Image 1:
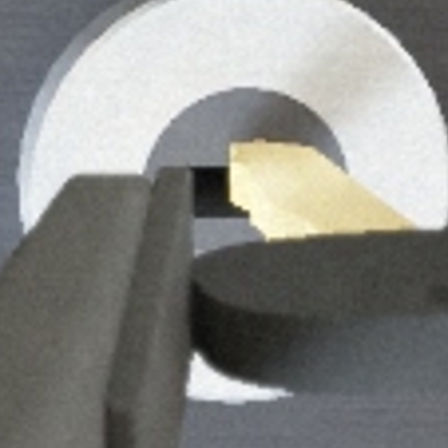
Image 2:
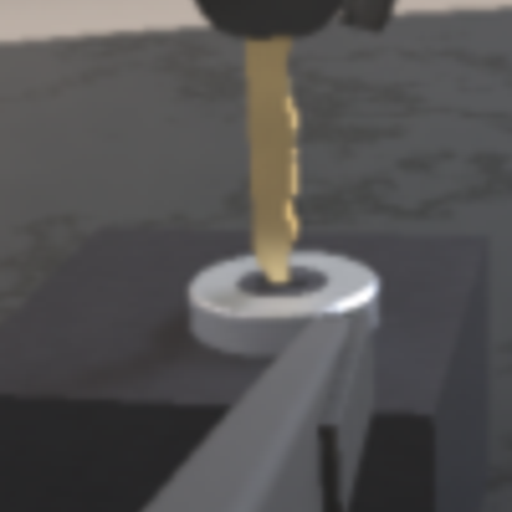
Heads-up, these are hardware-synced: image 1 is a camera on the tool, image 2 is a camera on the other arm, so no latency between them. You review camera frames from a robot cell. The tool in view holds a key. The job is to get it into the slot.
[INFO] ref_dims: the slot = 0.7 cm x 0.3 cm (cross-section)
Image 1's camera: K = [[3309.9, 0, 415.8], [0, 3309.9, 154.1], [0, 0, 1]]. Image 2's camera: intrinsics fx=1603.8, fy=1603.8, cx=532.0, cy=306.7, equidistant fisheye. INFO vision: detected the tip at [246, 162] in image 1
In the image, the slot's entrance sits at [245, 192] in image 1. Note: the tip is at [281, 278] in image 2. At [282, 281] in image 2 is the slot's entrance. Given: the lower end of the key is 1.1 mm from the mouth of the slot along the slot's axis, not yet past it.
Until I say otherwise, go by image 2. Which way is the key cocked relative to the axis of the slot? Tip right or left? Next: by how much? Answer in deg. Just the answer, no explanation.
0°

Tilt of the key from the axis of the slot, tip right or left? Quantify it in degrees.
0°

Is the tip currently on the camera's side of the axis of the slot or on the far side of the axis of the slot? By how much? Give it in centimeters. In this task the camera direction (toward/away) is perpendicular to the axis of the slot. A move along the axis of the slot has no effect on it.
0.20 cm to the camera's side

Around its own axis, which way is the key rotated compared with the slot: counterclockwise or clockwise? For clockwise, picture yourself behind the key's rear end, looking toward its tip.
counterclockwise

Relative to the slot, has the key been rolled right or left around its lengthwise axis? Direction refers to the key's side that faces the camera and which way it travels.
right
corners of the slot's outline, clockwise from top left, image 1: [187, 165], [306, 169], [303, 220], [184, 216]
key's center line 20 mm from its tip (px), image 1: [316, 221]
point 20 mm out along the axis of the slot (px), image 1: [315, 253]
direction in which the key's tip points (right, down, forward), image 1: [-0.23, -0.15, 0.96]
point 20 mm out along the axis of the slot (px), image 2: [276, 136]
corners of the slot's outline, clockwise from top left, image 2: [259, 277], [310, 278], [306, 286], [254, 284]
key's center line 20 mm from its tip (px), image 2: [275, 131]
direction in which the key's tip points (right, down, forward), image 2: [-0.01, 0.94, 0.35]
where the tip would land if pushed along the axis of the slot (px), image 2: [281, 286]
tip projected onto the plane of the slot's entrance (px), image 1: [242, 159]
